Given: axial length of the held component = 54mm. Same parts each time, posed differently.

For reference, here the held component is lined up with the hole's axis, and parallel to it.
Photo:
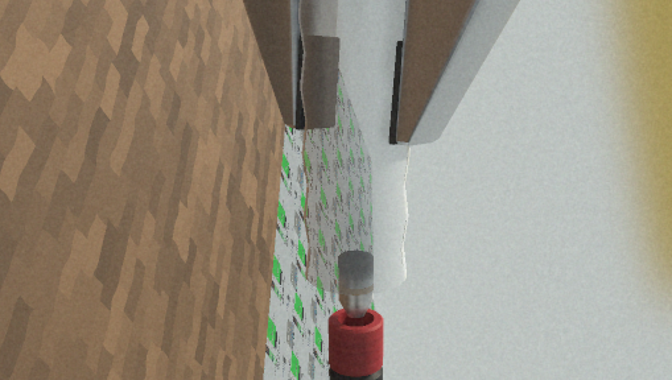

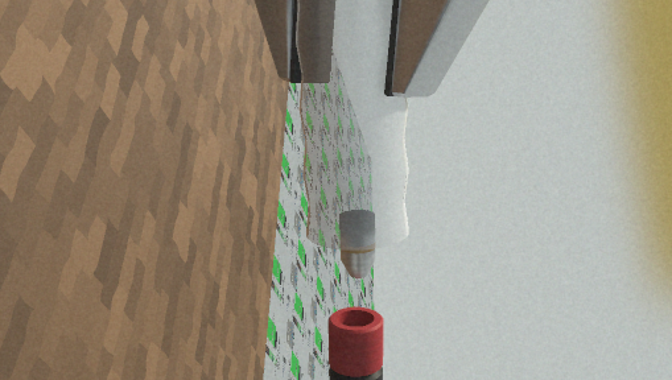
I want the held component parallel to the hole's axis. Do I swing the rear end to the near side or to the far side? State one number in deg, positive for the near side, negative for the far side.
1
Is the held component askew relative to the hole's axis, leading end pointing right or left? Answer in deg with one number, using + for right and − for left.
2
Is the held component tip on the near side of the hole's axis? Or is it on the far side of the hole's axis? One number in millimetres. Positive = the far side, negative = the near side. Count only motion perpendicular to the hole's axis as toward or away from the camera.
1
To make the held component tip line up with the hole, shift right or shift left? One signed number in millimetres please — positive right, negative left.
0
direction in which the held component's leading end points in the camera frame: [0.03, 0.94, 0.34]

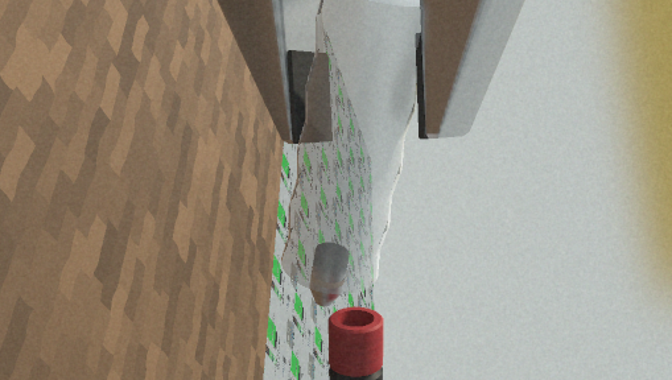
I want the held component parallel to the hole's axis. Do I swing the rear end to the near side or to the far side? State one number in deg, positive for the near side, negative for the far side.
-9
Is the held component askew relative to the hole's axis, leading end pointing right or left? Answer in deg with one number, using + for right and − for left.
-10
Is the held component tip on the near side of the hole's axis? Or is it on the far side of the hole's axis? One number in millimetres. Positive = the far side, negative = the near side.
6
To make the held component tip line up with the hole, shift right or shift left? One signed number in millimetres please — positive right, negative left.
6
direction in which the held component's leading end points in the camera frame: [-0.17, 0.85, 0.49]

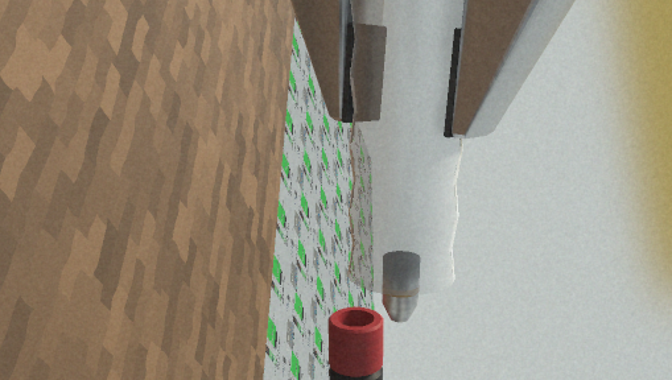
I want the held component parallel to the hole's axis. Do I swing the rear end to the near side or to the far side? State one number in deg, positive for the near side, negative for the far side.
2
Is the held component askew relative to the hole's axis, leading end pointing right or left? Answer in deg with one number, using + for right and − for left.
-1
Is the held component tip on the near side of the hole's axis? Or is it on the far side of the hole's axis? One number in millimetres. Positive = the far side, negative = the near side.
-6
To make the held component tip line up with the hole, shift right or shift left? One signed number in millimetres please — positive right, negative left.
-7
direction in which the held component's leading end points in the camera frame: [-0.01, 0.95, 0.32]

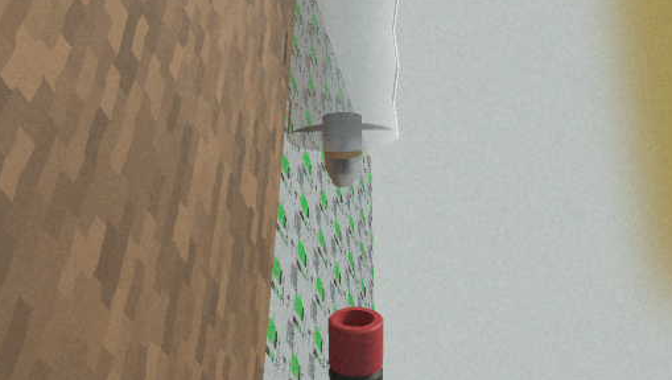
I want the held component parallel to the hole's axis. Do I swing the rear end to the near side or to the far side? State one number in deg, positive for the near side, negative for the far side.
-2
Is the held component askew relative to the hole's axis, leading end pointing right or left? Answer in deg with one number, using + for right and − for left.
1
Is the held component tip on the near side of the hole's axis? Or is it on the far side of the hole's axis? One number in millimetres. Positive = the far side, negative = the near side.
-3
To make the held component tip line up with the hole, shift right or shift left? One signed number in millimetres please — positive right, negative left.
2
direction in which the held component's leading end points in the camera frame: [0.02, 0.92, 0.39]

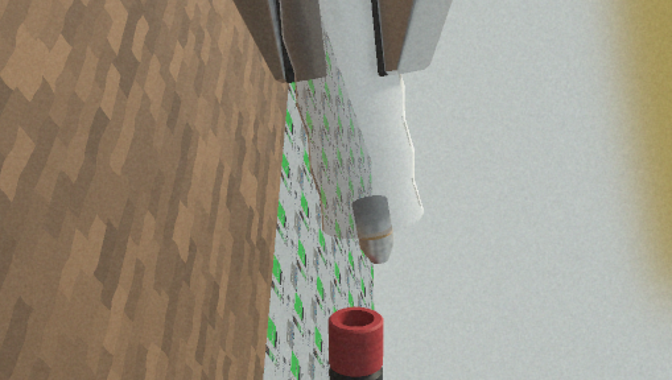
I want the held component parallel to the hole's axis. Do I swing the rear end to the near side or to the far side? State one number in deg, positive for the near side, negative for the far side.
-1
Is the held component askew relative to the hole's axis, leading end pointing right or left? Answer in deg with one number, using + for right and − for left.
10
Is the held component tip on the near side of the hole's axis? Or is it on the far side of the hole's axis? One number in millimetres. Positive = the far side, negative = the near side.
2
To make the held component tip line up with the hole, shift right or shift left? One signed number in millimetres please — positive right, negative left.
-4
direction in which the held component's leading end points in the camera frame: [0.18, 0.92, 0.36]

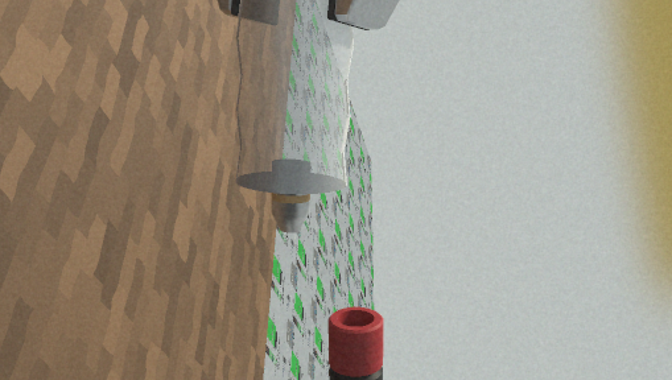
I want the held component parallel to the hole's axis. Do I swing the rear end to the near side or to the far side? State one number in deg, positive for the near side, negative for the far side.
5
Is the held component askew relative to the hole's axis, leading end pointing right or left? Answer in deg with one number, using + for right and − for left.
-3
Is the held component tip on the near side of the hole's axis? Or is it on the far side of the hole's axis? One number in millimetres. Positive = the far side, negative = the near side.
-5
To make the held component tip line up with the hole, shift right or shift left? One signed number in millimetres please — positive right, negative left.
11
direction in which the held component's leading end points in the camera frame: [-0.05, 0.96, 0.28]
